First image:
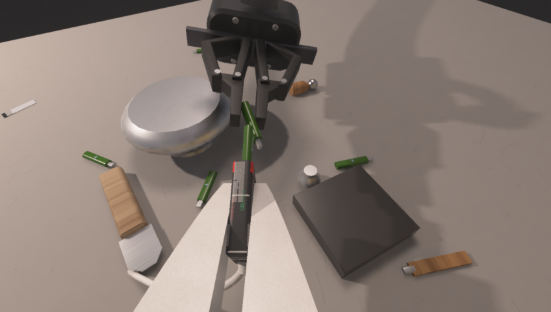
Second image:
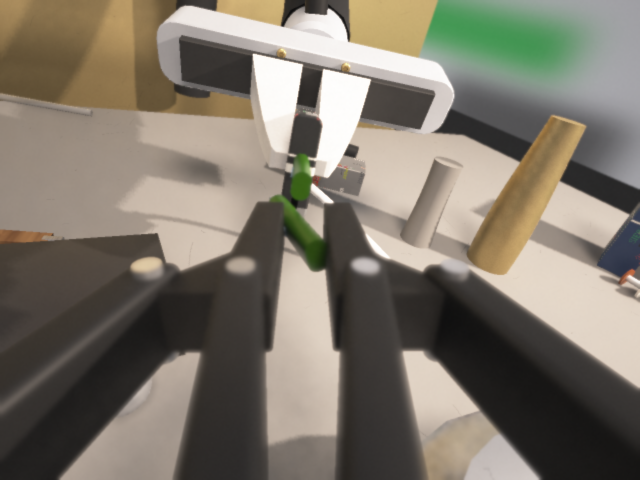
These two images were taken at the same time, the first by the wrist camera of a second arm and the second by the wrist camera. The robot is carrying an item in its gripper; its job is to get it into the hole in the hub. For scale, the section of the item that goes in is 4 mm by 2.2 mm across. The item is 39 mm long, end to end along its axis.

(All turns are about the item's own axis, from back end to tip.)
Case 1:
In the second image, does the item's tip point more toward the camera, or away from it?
Away
